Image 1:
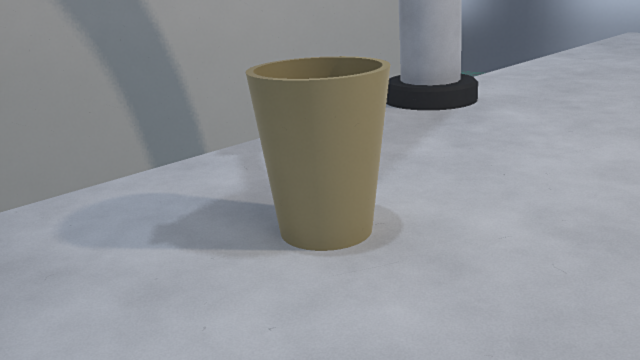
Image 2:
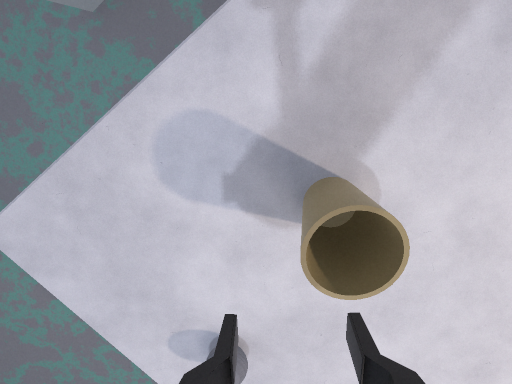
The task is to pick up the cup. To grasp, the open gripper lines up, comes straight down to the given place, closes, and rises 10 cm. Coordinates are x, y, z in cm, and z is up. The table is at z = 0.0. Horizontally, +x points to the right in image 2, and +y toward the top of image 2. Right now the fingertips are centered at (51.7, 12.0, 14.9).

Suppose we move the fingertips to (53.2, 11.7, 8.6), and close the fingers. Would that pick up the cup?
No
